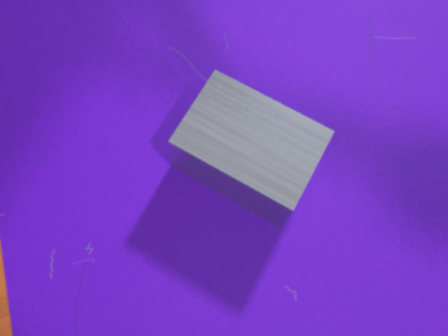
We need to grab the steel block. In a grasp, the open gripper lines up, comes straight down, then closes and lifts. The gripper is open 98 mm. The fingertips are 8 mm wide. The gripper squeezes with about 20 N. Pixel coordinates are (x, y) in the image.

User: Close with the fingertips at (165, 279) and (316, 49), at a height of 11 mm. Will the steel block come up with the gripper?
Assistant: Yes
